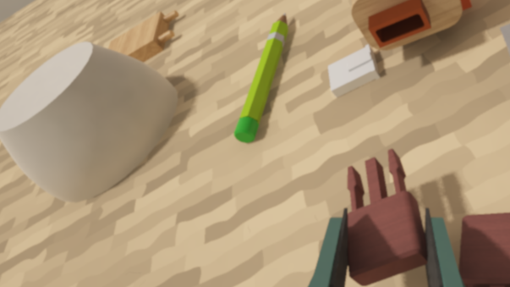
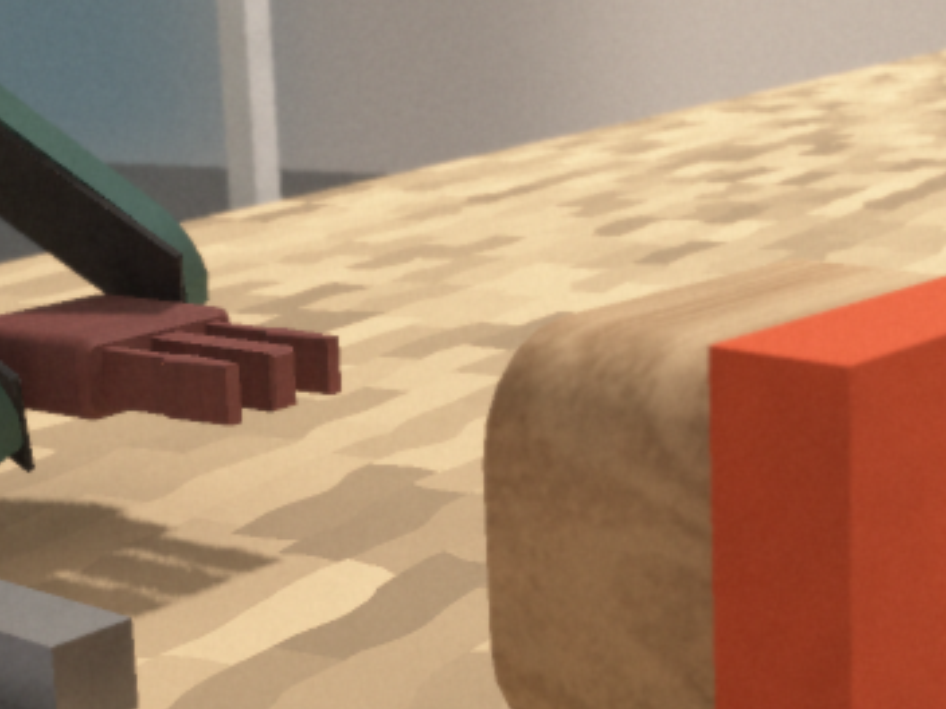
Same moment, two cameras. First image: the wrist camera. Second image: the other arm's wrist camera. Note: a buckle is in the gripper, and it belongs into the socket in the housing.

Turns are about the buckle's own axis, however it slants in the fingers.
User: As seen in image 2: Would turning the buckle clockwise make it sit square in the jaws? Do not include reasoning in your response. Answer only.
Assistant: No
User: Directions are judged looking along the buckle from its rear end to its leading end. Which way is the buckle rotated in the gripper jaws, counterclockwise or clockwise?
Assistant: Counterclockwise
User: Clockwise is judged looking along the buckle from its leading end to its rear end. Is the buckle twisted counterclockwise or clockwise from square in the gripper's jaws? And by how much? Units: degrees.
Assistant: 26° clockwise
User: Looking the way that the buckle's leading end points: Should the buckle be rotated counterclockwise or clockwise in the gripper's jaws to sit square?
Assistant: Clockwise
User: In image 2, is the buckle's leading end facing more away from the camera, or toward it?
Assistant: Toward
